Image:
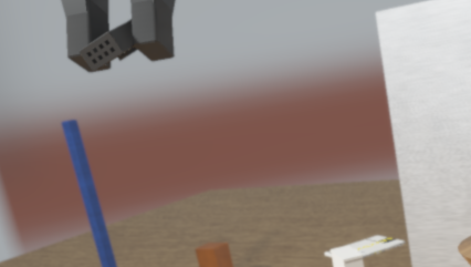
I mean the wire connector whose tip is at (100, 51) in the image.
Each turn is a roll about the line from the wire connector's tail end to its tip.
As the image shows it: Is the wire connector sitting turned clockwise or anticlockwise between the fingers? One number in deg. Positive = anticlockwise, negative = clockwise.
19
